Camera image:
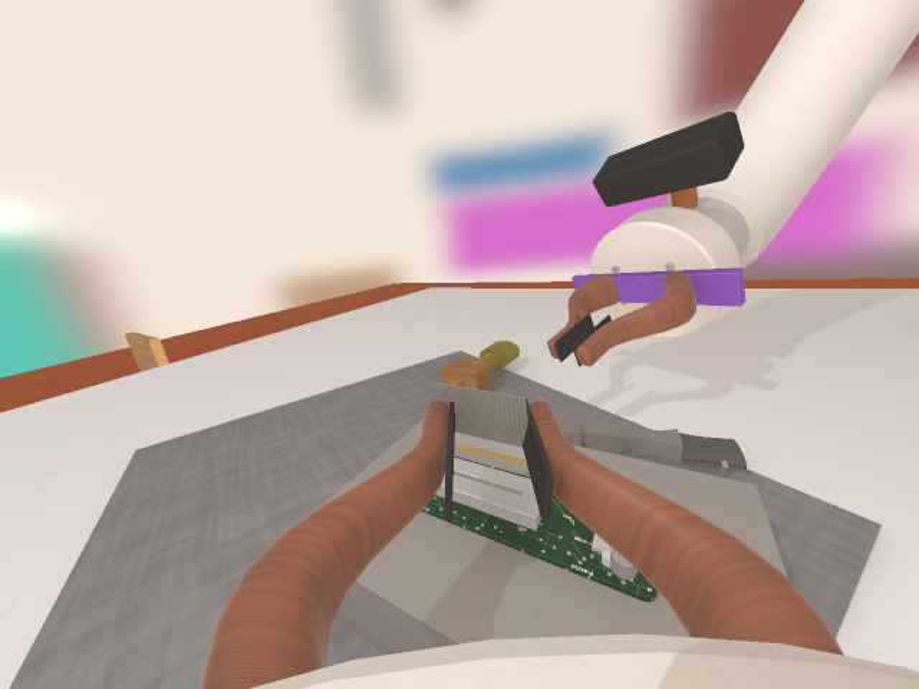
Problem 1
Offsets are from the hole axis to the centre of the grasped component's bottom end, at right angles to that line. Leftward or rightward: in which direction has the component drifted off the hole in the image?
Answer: Rightward
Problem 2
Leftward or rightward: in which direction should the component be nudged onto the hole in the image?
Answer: Leftward
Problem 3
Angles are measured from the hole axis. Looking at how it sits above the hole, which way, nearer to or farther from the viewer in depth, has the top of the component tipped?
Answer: Toward the viewer
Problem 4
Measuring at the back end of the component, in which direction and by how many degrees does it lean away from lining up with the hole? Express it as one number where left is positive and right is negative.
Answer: +4.9°
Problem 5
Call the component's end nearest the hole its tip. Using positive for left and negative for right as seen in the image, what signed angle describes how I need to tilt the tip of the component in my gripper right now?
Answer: 4.9°
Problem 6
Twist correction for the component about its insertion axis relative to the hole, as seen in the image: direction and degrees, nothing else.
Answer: clockwise 4.6°
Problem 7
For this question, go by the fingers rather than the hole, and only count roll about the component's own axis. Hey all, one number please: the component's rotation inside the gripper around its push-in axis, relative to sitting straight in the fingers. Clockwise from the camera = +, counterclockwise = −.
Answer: 21.8°
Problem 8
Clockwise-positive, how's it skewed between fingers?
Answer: +21.8°
